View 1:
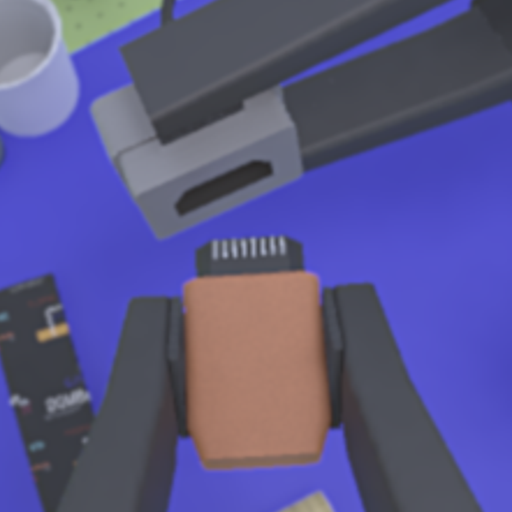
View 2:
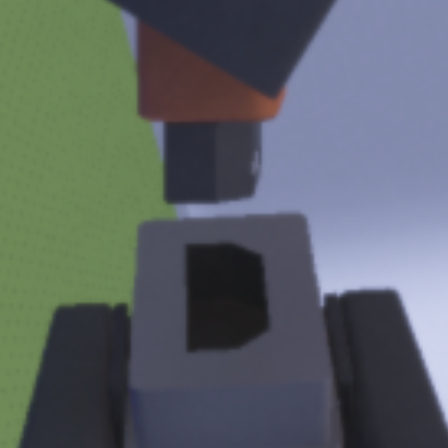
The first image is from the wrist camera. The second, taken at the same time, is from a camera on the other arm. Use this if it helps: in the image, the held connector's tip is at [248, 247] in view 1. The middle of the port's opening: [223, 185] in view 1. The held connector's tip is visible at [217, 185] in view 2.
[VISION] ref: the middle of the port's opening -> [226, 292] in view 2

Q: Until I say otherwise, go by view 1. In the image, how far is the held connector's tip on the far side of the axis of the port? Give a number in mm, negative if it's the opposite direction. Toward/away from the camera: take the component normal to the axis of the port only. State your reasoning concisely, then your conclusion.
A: View 1: tip at [248, 247], port at [223, 185]
View 2: tip at [217, 185], port at [226, 292]
Let g be the gap along the axis, d the offset away from view 1's camera, and s the offset to the right in view 1
s ≈ -0.7 mm
In view 1 it looks 13.2 mm out along the axis: 0.89 g + 0.47 d = 13.2
In view 2 it looks -0.4 mm across the axis (right is positive): -1.0 d + 0.05 s = -0.4
Solving: g = 14.6 mm, d = 0.4 mm
Answer: 0.4
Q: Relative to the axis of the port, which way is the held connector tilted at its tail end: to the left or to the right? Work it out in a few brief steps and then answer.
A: Tip at [248, 247]
30 mm back along its center line: [257, 393]
If it were straight, that would be at [312, 380]
The difference has a component of 55.0 px to the left
At about 5.4 px/mm, that's 55.0 / 5.4 = 10.2 mm
Its tail end leans asin(10.2 / 30) = 20° that way, so its tip points to the right
Answer: Left
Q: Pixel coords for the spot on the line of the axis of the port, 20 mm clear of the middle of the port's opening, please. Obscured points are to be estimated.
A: [262, 267]
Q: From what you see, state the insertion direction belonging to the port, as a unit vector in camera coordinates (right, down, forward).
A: [-0.38, -0.80, 0.47]
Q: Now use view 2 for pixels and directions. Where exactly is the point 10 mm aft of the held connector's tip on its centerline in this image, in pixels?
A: [216, 98]
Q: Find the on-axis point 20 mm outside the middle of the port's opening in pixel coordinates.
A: [218, 148]
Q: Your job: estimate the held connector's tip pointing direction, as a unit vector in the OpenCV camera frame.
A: [0.02, 0.98, 0.19]
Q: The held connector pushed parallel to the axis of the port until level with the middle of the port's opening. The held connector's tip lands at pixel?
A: [223, 289]
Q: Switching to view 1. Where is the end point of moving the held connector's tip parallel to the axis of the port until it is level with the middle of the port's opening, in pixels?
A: [220, 187]
